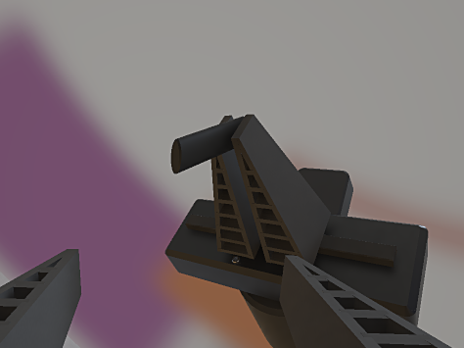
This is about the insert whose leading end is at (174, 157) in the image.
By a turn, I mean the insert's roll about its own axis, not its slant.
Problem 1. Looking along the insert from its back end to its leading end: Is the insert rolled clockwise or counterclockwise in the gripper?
Counterclockwise

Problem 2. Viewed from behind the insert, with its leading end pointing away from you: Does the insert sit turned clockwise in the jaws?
No

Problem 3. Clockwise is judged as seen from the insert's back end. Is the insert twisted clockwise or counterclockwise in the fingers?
Counterclockwise
